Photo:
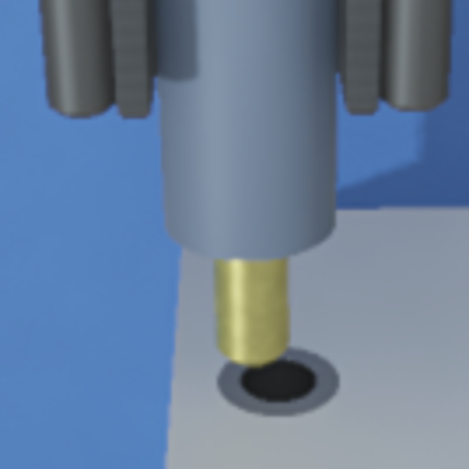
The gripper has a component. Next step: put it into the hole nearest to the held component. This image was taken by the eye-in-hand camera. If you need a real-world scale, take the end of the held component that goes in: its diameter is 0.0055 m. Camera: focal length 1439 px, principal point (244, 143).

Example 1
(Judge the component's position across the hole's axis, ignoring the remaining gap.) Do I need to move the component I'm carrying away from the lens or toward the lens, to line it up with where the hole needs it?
I need to move it away from the lens.
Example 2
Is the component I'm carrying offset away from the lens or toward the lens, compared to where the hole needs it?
It's offset toward the lens.
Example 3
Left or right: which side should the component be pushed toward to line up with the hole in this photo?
right
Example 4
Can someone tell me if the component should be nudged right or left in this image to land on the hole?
It should be nudged right.
